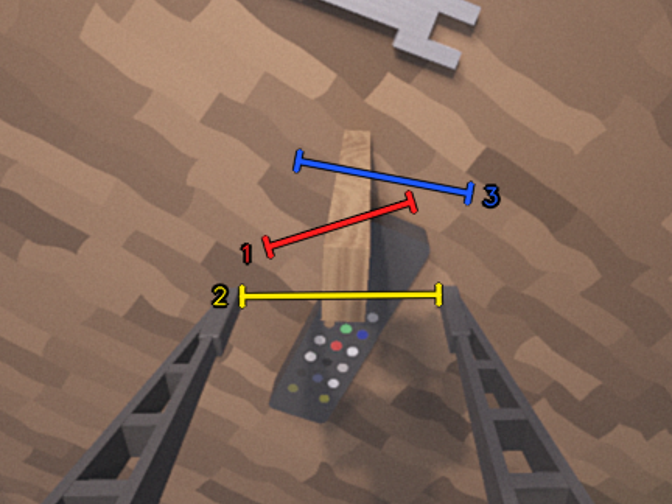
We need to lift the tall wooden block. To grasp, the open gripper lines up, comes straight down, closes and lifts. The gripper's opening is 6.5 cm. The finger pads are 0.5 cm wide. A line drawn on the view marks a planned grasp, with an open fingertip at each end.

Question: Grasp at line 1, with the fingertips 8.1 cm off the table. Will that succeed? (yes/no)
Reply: yes
